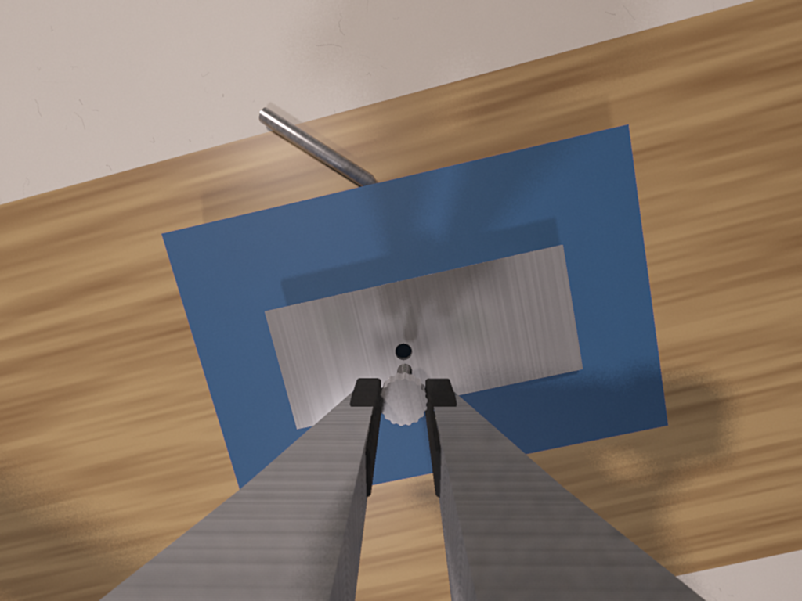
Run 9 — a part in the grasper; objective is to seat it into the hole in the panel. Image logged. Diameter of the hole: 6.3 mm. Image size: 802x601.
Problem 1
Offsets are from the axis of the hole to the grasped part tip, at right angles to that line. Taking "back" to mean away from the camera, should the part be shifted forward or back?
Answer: forward
